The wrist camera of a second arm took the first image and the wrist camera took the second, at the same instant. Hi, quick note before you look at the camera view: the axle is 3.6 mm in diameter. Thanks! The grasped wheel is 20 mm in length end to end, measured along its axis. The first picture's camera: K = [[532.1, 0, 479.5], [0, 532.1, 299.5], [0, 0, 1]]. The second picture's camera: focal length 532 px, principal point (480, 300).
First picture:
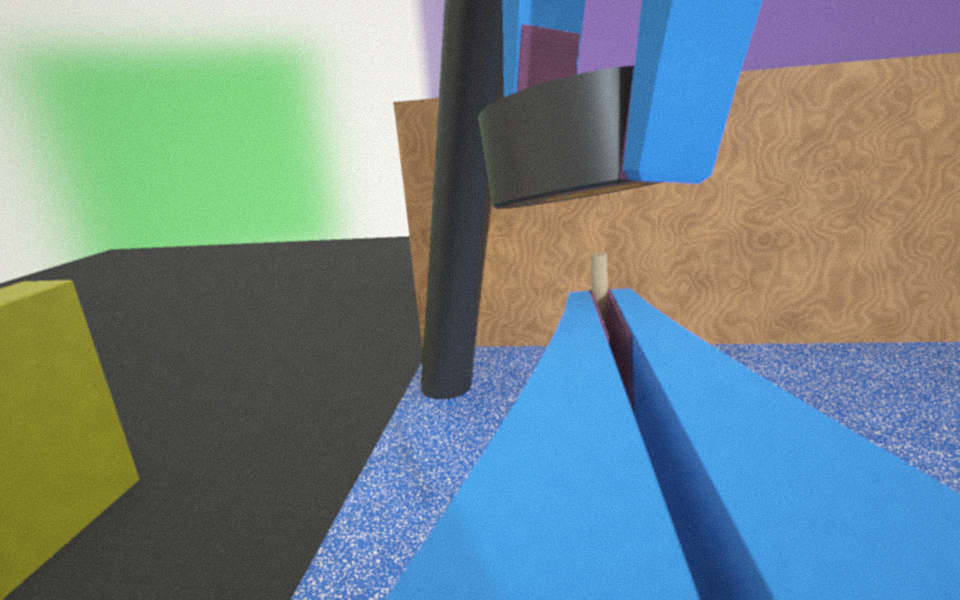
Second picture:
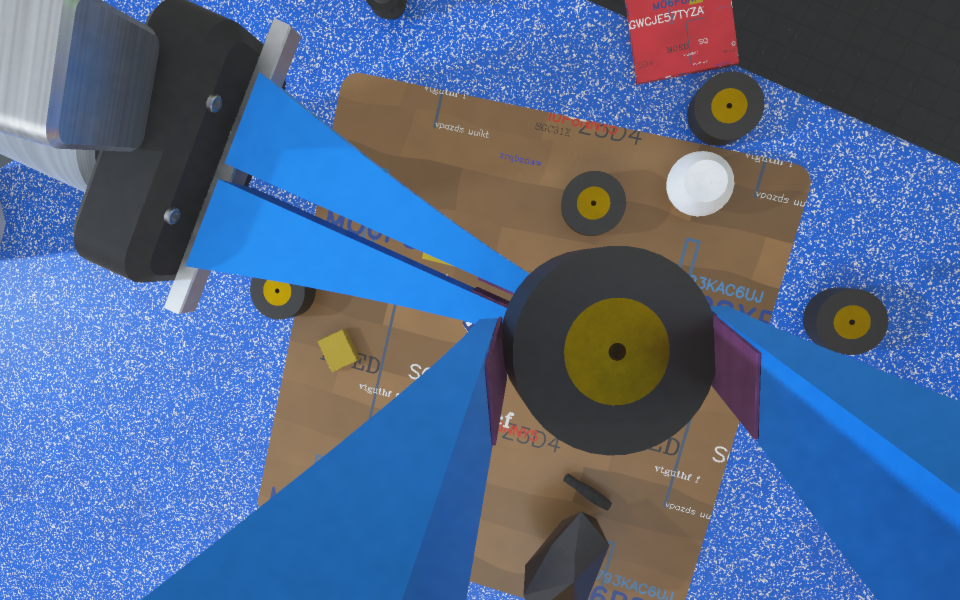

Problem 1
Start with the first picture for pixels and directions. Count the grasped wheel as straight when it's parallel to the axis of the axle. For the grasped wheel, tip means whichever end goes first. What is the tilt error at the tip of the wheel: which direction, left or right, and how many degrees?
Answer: Right, 6°
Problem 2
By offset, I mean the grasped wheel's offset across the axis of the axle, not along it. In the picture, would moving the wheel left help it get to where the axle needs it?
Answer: No
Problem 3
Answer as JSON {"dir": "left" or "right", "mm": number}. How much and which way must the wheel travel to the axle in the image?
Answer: {"dir": "right", "mm": 1.3}
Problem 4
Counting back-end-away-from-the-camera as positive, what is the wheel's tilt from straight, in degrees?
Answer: 11 degrees
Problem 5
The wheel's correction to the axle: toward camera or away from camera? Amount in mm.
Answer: Toward camera, 1.7 mm.
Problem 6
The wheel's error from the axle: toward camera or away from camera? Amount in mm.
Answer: Away from camera, 1.7 mm.
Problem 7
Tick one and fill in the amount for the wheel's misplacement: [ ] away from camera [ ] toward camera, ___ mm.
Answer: Away from camera, 1.7 mm
